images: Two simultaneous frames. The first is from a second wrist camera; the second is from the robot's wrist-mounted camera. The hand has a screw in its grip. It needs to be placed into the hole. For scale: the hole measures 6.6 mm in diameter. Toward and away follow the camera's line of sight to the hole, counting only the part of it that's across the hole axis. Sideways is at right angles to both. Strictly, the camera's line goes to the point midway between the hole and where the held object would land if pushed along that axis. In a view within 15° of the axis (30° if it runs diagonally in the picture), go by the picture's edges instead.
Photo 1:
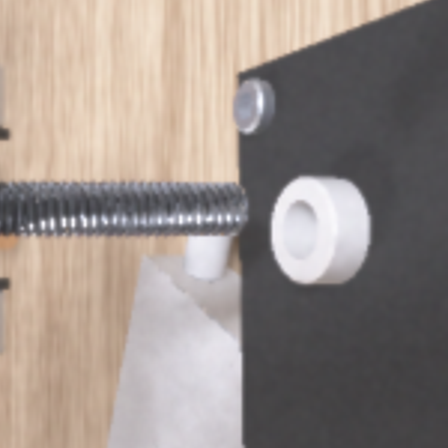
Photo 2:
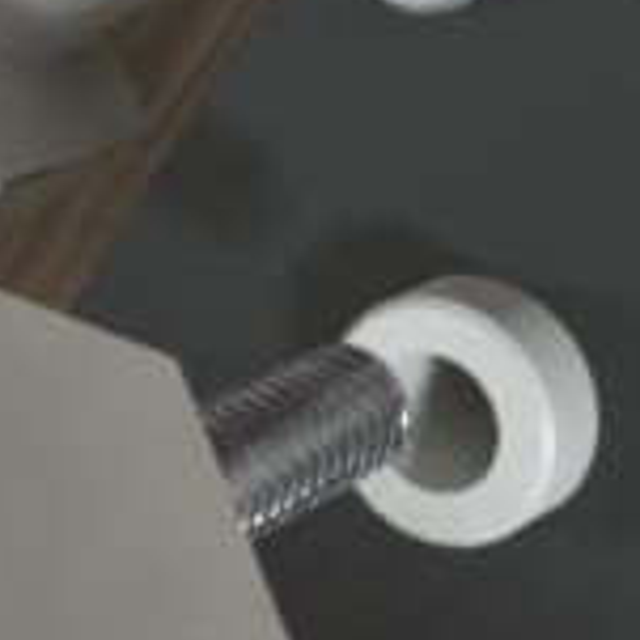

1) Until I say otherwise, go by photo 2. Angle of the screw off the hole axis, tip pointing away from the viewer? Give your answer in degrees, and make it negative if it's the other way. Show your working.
If it were straight, the screw would be seen about 35° from end-on
It's seen about 36° from end-on
Its back end leans 36 - 35 = 1° away from the viewer, so its tip points toward the viewer
=> -1

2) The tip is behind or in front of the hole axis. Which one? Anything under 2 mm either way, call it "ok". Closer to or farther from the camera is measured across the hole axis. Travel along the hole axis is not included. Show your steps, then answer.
Photo 2: tip at (353, 406), hole at (433, 423)
Photo 1: tip at (234, 209), hole at (299, 230)
Let g be the gap along the axis, d the offset away from photo 2's camera, and s the offset downward in photo 2
s ≈ -2.2 mm
In photo 2 it looks 2.7 mm out along the axis: 0.56 g + 0.83 d + 0.01 s = 2.7
In photo 1 it looks 6.7 mm out along the axis: 0.82 g + 0.19 d - 0.53 s = 6.7
Solving: g = 7.1 mm, d = -1.5 mm
=> ok

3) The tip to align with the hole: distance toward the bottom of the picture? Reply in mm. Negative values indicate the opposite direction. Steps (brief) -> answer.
Tip at (353, 406), hole at (433, 423)
Gap along the axis ≈ 7.0 mm
Pushed straight in, it lands at (434, 366)
Its miss has a component of 50.7 px toward the top of the picture
Scale that way ≈ 22.75 px/mm
Offset = 50.7 / 22.75 = 2.2 mm
=> 2.2
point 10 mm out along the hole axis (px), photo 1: (217, 227)
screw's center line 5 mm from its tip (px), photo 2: (289, 438)
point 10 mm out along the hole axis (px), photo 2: (316, 483)
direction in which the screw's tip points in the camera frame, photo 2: [0.67, -0.20, 0.72]
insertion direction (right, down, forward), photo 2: [0.66, -0.18, 0.73]
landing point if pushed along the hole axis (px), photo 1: (291, 210)

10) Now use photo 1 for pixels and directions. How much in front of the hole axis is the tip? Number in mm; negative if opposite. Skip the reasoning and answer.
-1.7

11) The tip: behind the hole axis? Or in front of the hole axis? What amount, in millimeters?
behind, 1.7 mm

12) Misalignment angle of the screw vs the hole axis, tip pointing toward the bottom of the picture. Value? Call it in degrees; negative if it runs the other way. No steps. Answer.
-2

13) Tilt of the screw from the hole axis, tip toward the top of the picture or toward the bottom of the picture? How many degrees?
up, 2°
